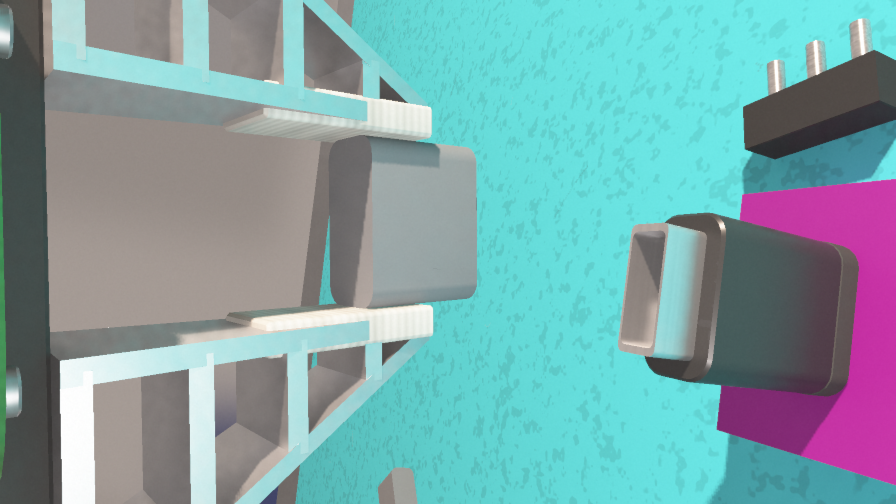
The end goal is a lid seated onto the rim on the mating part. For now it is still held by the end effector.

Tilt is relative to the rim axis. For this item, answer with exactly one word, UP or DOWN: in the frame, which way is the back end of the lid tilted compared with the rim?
DOWN
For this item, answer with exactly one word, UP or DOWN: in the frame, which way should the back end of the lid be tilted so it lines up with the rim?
UP
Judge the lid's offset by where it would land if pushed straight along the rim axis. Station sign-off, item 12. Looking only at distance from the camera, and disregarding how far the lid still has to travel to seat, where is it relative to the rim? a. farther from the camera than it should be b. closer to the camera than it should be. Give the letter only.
a
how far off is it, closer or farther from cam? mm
farther, 19.8 mm
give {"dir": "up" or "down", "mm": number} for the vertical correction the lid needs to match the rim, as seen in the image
{"dir": "down", "mm": 5.4}
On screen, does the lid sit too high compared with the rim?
Yes
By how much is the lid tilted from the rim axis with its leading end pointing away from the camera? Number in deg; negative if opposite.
16
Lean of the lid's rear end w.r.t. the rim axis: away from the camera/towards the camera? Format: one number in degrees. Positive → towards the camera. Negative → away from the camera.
16
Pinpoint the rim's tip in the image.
(642,288)
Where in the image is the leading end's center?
(453,223)
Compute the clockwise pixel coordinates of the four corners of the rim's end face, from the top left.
(632,224), (669,222), (653,357), (616,350)
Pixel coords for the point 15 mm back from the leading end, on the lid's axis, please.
(391,223)
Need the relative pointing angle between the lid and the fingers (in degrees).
0
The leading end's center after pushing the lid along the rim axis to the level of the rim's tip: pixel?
(584,249)
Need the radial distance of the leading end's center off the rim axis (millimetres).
20.6
